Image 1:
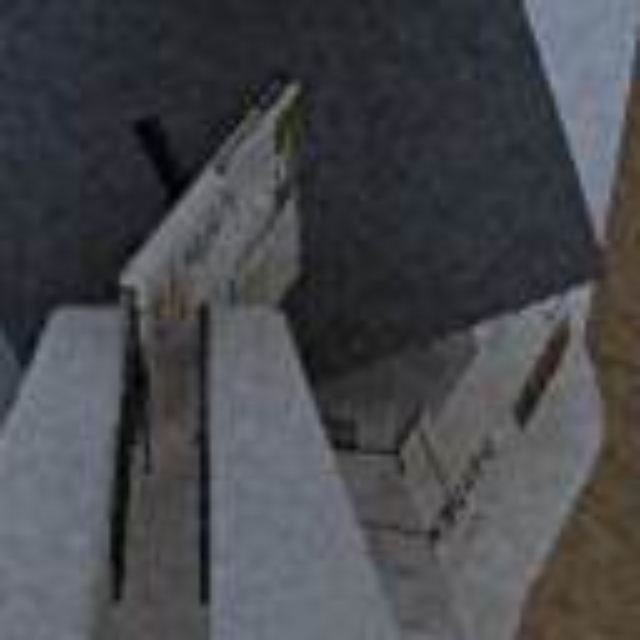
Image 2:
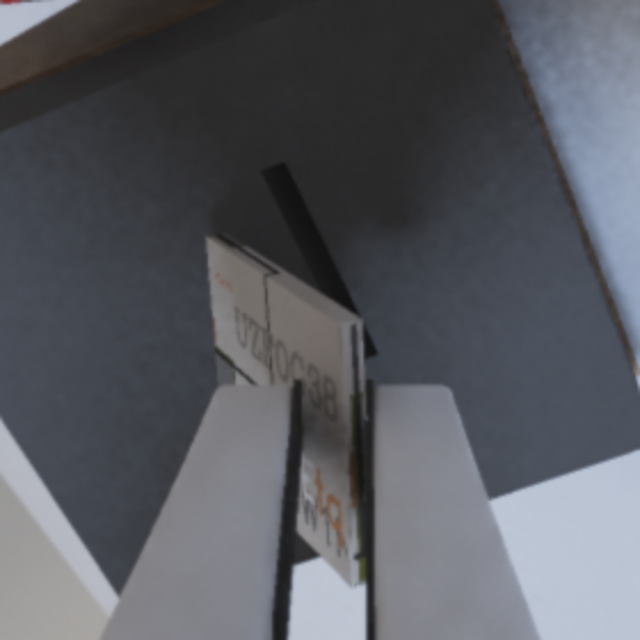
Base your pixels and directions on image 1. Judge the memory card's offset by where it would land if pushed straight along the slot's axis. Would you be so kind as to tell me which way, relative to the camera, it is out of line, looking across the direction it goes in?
Toward the camera
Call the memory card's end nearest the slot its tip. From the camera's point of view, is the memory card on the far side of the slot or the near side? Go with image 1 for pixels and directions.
The near side
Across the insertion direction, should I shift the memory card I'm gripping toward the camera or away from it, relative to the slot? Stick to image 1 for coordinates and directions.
I should shift it away from the camera.
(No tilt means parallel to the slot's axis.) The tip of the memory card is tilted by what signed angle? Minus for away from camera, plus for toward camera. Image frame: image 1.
+10°
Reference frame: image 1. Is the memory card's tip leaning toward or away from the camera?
It's leaning toward the camera.
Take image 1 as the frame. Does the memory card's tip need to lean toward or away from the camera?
It needs to lean away from the camera.
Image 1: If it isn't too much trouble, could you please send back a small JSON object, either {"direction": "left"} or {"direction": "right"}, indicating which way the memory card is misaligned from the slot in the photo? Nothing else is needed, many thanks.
{"direction": "right"}
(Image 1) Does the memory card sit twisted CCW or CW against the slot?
It sits twisted 23° CW.
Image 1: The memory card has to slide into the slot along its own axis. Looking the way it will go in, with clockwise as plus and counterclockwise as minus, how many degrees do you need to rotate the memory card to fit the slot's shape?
-23°
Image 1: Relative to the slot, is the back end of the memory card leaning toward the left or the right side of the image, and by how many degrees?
Toward the left side, 27 degrees
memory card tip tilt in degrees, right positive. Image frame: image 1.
27
